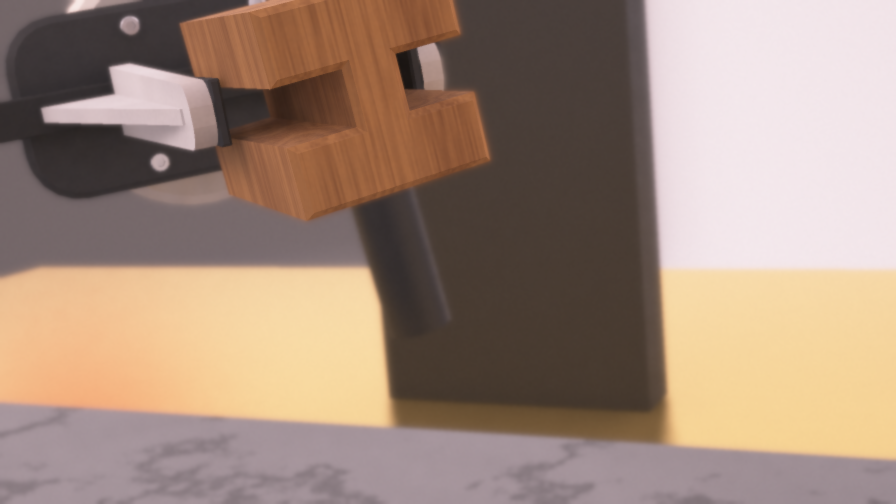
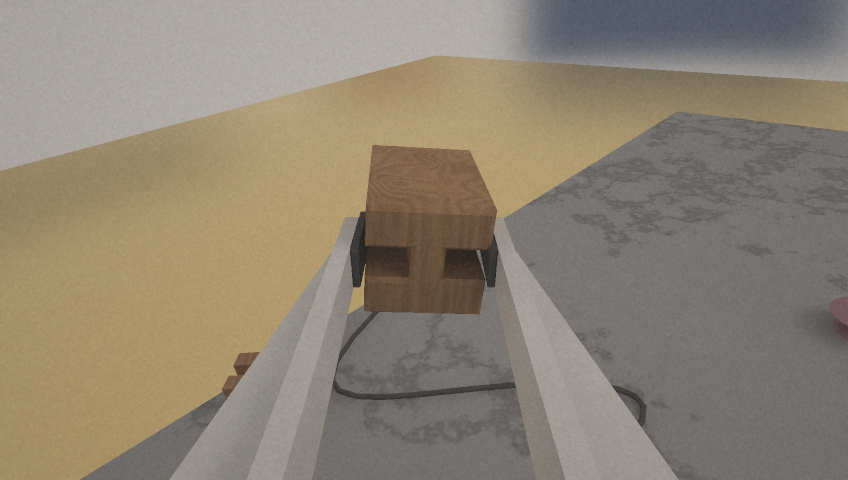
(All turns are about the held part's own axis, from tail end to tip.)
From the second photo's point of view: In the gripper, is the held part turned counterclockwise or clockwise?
clockwise

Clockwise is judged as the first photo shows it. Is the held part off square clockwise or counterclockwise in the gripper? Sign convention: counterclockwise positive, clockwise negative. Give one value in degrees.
4
